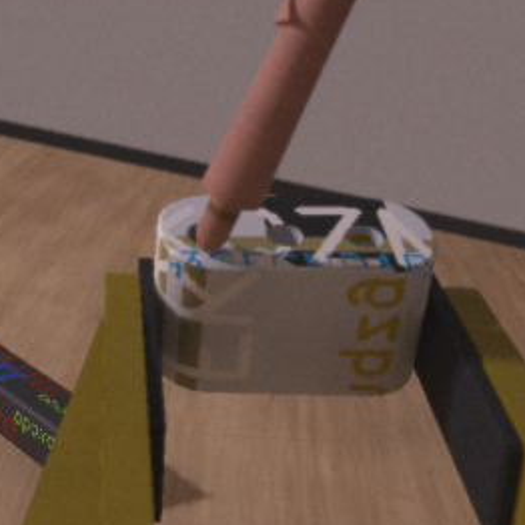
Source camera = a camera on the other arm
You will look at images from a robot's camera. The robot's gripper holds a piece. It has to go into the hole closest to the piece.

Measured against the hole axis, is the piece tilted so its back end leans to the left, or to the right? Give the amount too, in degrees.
18° right
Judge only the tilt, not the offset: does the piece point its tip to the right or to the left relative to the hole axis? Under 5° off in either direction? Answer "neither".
Left
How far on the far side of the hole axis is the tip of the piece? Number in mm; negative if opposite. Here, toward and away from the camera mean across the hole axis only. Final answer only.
-3.5
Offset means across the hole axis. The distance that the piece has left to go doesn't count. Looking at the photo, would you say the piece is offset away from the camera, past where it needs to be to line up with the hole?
No
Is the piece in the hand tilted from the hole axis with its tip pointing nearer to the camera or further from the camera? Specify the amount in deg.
7° nearer
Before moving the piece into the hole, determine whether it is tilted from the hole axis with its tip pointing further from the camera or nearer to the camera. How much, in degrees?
7° nearer
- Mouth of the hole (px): [204, 233]
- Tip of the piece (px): [205, 247]
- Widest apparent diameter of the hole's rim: 37 px
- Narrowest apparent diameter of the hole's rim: 22 px
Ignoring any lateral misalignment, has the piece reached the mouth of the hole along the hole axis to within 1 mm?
Yes
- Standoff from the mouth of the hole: 0.5 mm
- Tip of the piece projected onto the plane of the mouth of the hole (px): [204, 250]
